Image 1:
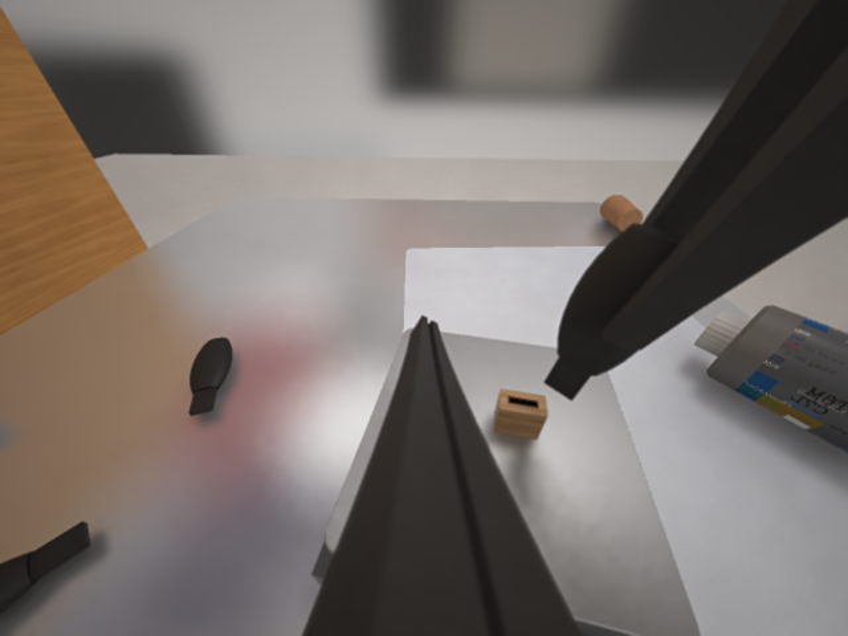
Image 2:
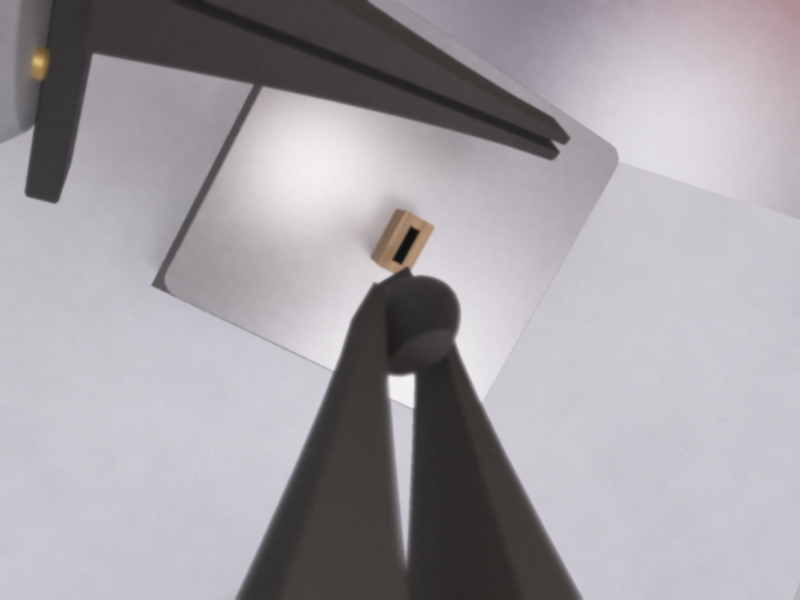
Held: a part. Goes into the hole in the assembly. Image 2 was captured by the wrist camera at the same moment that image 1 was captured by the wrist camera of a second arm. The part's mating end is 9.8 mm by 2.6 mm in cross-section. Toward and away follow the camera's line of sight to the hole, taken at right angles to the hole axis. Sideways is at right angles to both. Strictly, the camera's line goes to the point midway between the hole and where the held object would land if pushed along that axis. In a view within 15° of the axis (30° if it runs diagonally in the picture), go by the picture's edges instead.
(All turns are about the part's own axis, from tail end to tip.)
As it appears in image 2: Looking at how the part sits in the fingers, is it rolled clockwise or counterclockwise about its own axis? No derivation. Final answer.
Clockwise

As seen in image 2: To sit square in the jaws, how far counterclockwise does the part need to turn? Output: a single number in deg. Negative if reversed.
31

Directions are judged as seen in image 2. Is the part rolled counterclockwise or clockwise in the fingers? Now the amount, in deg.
31° clockwise
